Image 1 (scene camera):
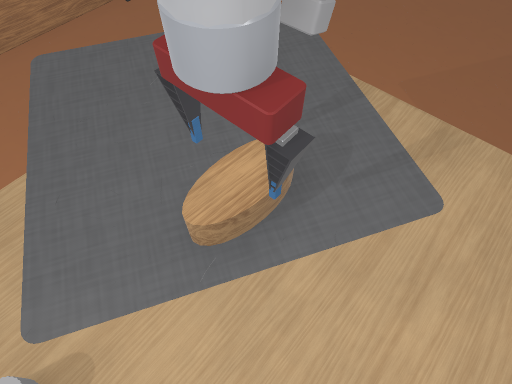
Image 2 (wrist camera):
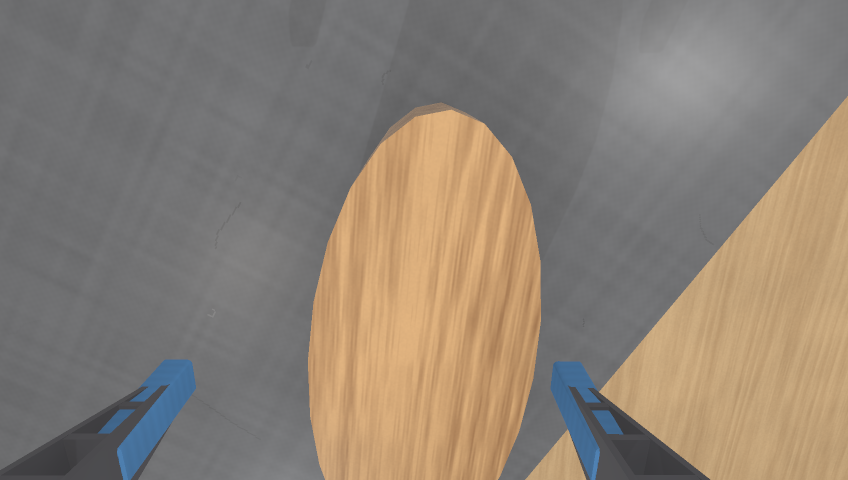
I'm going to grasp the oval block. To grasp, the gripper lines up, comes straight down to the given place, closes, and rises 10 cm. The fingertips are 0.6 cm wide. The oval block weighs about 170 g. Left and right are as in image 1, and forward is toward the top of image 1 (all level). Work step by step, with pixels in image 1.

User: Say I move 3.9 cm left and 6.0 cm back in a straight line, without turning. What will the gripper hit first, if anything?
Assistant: Path of the gripper's tip: [234, 165] to [185, 221]
Height above the table: 4.7 cm to 4.7 cm
Nothing is in the way.
Answer: Nothing
